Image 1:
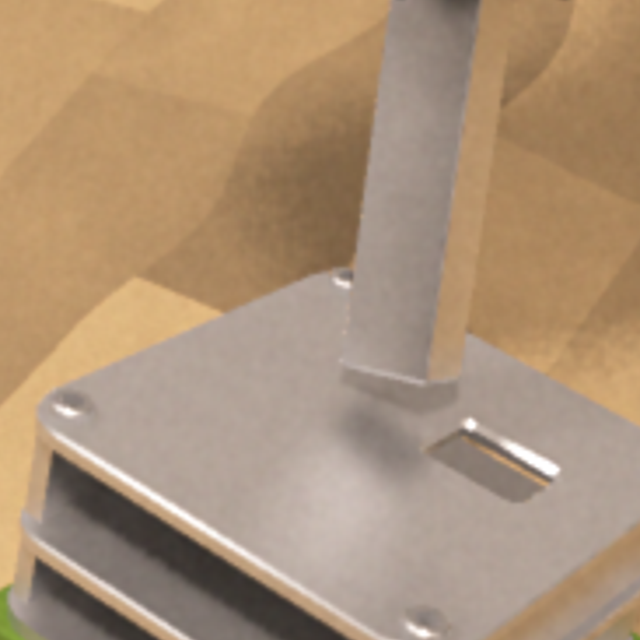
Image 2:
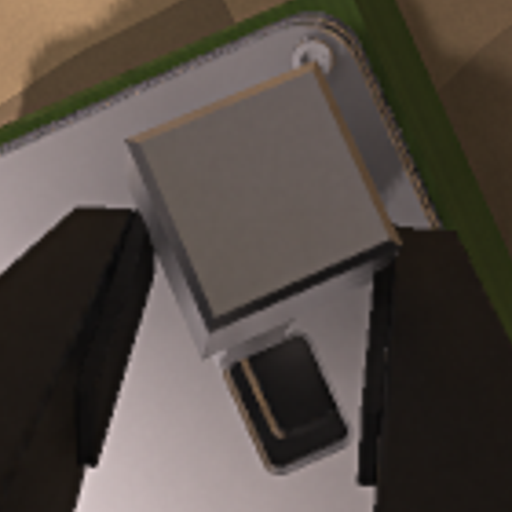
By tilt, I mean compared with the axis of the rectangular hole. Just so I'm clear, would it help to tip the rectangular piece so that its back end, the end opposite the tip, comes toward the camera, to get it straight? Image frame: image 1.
Yes
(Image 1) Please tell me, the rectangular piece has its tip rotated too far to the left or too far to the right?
Too far to the right.
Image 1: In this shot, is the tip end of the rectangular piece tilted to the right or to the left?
It's tilted to the right.
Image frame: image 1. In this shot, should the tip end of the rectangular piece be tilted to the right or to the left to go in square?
It should be tilted to the left.
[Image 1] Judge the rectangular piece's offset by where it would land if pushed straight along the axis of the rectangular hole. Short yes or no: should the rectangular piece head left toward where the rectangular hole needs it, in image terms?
No
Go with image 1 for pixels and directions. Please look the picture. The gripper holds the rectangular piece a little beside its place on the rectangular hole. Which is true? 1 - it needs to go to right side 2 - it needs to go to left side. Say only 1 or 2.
1
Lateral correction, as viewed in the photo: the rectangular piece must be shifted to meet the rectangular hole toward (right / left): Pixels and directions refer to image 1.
Right
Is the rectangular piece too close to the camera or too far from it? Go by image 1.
Too far
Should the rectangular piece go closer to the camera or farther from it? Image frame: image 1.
Closer
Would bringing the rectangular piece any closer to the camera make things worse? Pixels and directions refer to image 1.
No
